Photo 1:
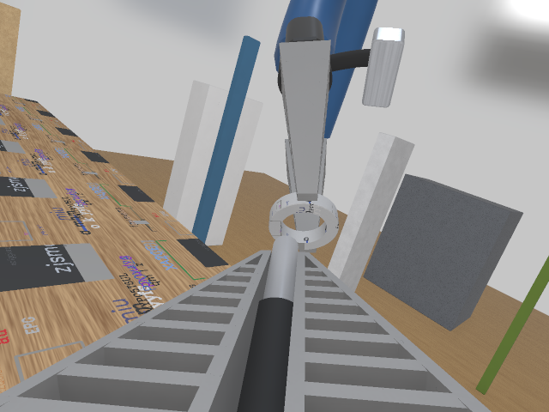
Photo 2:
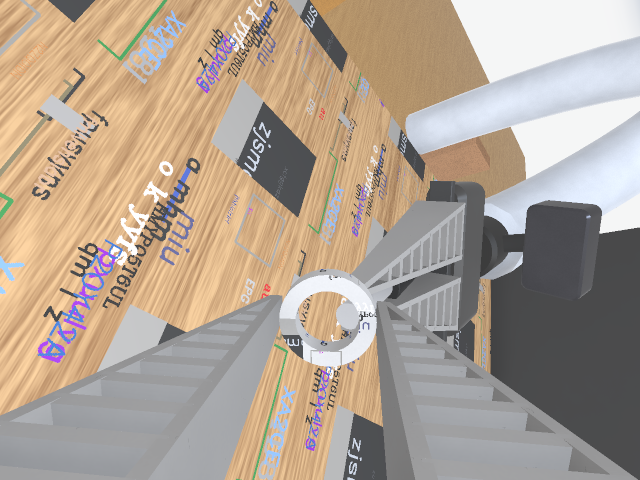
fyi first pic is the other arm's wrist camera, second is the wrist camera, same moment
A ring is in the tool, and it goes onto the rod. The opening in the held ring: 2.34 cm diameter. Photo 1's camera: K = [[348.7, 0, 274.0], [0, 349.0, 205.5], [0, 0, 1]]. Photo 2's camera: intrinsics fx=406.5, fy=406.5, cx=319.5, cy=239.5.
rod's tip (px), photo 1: [285, 246]
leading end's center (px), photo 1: [303, 228]
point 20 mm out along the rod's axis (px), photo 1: [288, 226]
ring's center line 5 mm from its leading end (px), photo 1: [303, 221]
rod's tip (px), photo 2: [348, 316]
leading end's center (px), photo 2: [328, 313]
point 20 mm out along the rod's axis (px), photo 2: [328, 333]
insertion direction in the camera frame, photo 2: [0.44, -0.16, 0.89]
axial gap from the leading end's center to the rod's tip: 19 mm
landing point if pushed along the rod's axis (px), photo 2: [347, 298]
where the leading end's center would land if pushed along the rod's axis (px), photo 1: [302, 248]
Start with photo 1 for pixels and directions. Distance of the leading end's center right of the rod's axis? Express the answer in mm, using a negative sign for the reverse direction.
8
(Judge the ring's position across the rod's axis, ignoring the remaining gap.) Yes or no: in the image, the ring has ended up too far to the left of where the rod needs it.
No
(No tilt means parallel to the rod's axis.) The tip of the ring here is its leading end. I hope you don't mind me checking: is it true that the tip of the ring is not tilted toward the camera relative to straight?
Yes
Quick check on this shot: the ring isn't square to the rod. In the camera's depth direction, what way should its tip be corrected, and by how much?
Toward the camera, 21°
